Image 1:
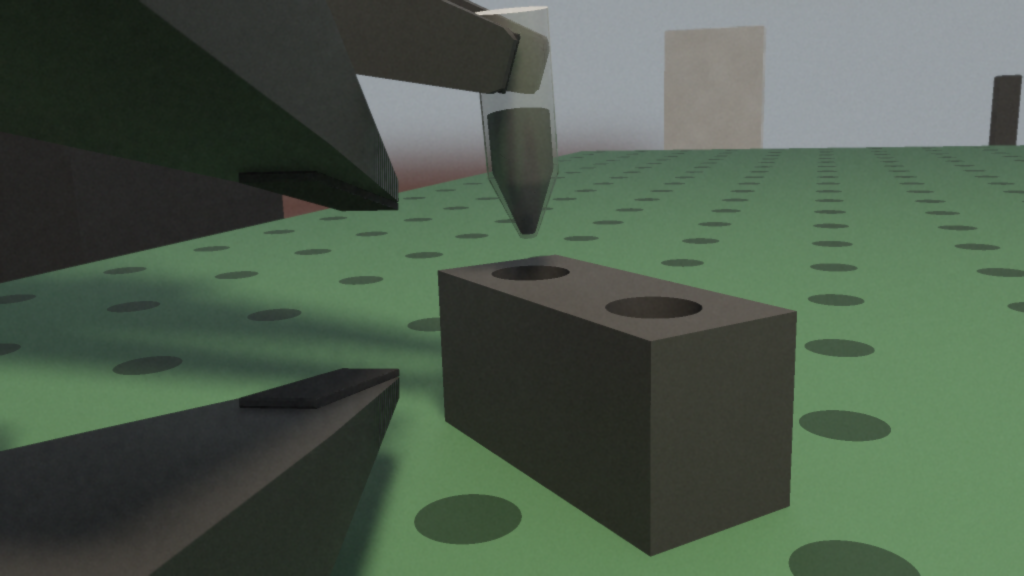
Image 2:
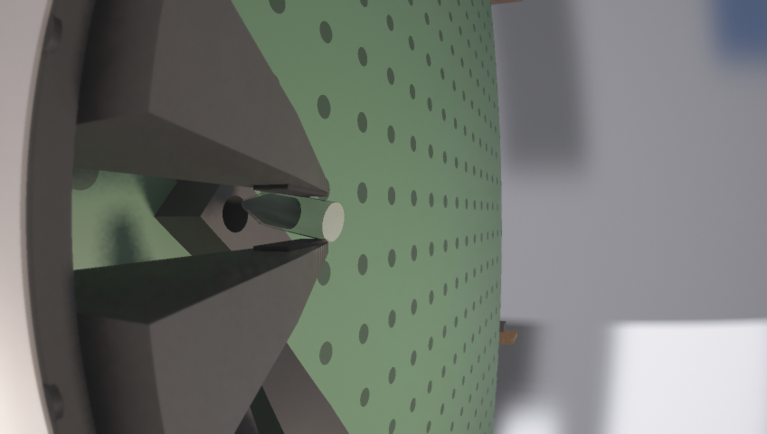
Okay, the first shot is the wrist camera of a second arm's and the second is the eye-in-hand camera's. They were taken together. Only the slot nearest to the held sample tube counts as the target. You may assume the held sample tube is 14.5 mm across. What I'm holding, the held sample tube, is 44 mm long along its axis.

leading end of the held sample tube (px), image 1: (528, 236)
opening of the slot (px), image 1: (530, 272)
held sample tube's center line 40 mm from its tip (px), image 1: (511, 35)
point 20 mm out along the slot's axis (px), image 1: (527, 173)
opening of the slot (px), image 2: (235, 214)
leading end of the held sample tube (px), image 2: (244, 203)
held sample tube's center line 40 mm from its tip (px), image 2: (323, 220)
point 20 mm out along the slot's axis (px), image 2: (270, 213)
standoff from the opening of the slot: 6.8 mm
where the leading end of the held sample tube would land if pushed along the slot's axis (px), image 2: (232, 203)
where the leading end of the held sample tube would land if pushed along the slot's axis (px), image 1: (529, 268)

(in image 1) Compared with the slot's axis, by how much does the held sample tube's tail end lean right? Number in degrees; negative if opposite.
-3

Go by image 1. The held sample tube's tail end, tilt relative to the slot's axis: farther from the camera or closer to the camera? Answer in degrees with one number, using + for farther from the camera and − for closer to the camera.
-9

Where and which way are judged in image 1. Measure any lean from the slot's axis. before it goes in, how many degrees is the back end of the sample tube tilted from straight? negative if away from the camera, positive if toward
+9°

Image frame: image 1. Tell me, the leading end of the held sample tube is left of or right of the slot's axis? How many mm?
left, 0.2 mm

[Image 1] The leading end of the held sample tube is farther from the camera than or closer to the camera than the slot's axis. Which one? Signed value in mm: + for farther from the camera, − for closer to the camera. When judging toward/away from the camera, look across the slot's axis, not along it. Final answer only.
4.6

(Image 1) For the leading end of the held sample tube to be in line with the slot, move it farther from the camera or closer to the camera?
closer
